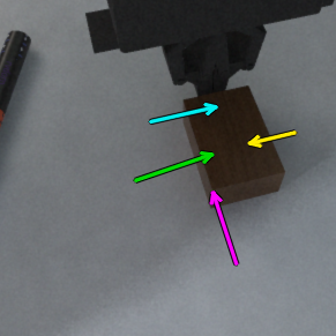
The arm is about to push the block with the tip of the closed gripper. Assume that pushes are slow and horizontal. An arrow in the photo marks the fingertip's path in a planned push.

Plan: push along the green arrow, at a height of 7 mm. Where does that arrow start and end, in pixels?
From (135, 180) to (211, 154)

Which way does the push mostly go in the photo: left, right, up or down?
right

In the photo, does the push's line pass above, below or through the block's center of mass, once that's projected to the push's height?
Through it

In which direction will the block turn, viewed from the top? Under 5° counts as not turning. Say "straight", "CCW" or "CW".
straight
